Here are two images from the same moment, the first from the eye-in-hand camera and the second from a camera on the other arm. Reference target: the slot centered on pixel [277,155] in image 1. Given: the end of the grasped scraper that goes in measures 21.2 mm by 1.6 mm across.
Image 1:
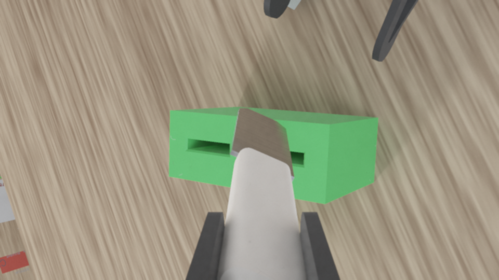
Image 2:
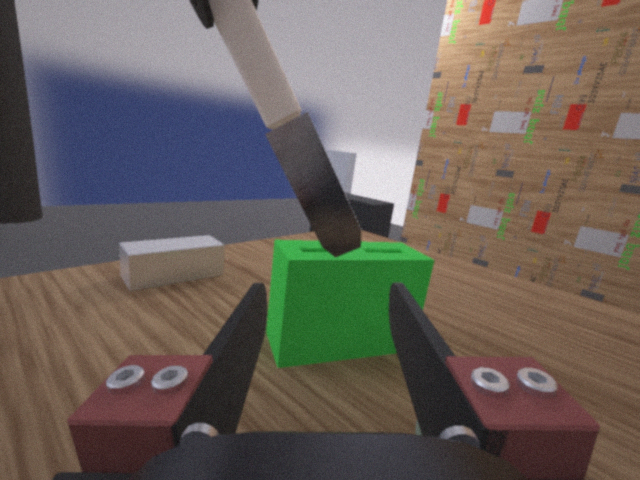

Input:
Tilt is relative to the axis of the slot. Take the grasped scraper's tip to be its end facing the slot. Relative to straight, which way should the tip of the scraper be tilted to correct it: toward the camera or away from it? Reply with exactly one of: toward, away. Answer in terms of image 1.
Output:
toward
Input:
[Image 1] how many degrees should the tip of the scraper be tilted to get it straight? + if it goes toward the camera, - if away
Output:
+29°
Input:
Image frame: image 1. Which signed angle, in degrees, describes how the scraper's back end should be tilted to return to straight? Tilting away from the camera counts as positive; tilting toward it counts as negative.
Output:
+29°
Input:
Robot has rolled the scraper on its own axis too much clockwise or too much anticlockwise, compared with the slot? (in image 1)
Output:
clockwise
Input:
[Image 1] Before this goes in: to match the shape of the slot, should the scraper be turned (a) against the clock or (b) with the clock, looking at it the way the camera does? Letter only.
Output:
a
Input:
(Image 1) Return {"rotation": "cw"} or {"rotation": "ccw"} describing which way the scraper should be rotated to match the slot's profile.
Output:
{"rotation": "ccw"}
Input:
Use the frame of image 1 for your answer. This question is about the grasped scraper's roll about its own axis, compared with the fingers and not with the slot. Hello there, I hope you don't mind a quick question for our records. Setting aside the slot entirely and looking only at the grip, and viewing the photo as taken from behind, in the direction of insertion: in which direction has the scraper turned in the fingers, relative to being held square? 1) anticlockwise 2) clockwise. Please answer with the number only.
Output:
2
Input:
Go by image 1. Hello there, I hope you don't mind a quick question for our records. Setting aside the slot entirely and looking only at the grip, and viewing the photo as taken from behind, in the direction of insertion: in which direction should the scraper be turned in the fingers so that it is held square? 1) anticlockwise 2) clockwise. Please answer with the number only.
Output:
1
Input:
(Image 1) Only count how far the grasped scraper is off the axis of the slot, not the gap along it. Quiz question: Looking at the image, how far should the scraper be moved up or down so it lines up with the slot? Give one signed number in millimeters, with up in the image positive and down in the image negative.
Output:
-18 mm
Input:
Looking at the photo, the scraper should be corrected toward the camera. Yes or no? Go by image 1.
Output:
Yes
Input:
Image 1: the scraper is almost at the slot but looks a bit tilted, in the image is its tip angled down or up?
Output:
its tip is angled up.
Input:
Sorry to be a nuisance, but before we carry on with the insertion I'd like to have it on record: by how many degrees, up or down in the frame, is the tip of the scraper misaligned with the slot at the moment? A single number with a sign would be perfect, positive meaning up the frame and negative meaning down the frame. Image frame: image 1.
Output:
+16°
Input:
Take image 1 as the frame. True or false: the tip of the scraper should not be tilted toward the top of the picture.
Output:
True
